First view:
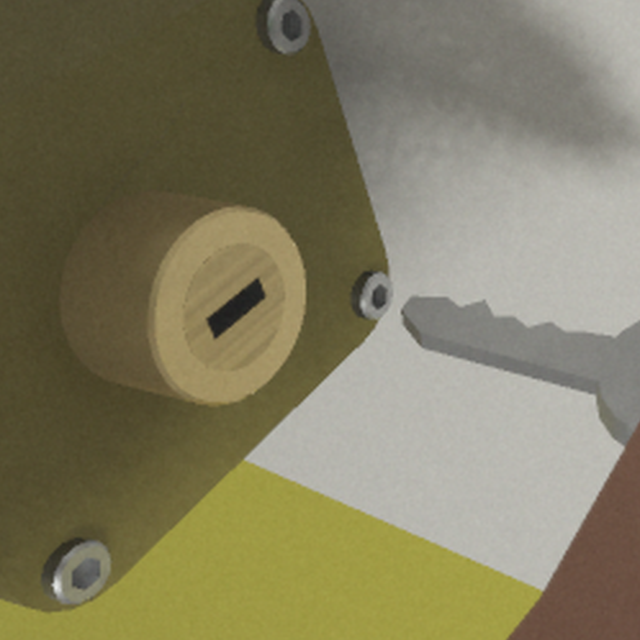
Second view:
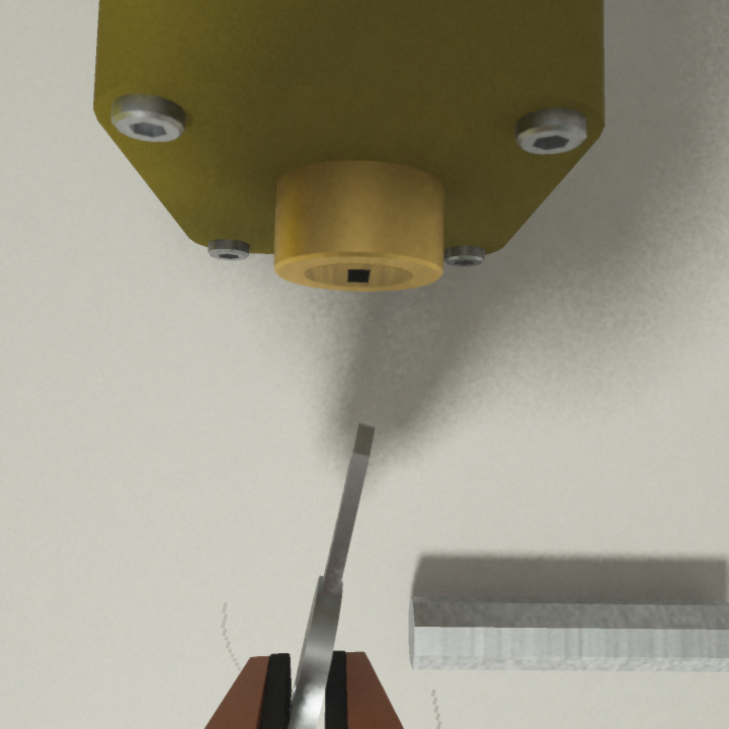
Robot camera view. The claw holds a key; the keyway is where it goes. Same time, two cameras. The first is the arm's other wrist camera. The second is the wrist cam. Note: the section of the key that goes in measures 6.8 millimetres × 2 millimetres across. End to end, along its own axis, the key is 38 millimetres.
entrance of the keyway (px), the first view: (236, 307)
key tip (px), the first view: (406, 310)
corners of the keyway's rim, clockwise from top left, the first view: (205, 319), (258, 276), (266, 296), (214, 340)
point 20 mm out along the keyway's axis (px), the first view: (414, 347)
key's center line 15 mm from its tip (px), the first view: (558, 351)
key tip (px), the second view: (366, 425)
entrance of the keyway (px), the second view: (358, 275)
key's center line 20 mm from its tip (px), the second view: (330, 587)
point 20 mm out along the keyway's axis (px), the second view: (354, 448)
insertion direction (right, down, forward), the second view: [0.02, -1.00, 0.09]
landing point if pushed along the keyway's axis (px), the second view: (369, 281)
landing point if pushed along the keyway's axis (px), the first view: (254, 277)

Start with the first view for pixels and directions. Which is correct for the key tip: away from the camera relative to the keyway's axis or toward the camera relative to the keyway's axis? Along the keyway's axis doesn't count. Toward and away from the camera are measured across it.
away

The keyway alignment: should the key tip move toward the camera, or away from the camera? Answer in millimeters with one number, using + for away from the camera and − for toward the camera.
-1.3

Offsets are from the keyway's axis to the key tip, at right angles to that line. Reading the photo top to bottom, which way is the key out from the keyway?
Toward the top

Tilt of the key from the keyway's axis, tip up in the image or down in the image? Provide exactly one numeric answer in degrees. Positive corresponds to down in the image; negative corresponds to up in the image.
-3

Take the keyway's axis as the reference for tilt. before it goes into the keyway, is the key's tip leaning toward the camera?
yes

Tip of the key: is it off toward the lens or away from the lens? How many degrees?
Toward the lens, 13°

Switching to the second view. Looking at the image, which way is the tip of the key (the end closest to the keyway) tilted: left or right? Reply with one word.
right

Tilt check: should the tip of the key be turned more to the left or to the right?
left

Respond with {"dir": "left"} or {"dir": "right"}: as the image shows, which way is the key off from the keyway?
{"dir": "right"}

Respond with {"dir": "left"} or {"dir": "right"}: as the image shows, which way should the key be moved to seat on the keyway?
{"dir": "left"}
